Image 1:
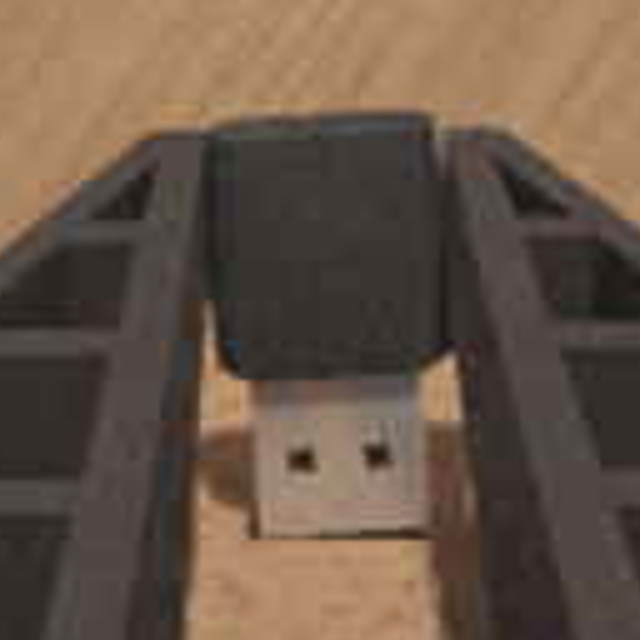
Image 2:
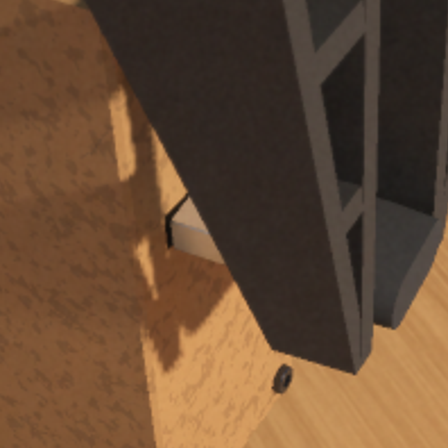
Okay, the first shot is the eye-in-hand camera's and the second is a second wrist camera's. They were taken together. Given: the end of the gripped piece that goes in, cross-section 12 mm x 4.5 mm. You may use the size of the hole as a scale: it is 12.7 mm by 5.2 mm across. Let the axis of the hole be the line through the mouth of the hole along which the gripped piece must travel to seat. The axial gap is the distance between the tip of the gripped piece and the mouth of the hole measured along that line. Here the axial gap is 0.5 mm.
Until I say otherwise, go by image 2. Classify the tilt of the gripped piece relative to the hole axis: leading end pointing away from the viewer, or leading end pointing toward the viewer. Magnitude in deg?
Toward, 2°

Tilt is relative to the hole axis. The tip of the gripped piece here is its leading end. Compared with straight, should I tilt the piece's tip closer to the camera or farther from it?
Farther from the camera.
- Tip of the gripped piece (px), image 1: [343, 522]
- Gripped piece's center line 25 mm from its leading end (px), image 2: [384, 263]
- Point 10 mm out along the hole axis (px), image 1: [336, 391]
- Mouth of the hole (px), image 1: [337, 525]
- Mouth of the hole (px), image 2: [193, 204]
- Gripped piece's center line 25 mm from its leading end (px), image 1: [323, 182]
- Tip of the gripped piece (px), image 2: [194, 204]

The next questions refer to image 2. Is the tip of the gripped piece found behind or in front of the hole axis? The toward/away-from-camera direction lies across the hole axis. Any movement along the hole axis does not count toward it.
In front

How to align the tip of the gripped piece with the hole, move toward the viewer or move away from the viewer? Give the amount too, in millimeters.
Away, 1 mm
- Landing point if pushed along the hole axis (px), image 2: [191, 203]
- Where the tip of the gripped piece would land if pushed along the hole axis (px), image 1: [343, 528]
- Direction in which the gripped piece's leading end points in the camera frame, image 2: [-0.92, -0.32, 0.23]
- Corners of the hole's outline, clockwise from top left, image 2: [218, 159], [220, 192], [167, 251], [164, 217]
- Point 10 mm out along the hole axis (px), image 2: [265, 230]
